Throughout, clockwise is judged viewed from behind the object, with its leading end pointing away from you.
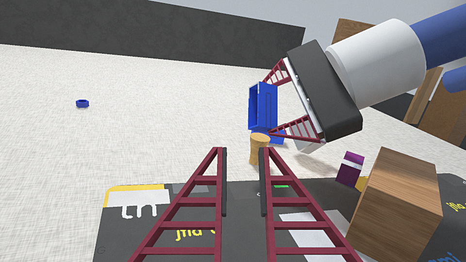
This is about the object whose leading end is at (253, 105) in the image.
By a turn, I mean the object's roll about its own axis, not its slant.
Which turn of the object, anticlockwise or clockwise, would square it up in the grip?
Clockwise
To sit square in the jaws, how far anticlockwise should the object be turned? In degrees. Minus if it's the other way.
-25.4
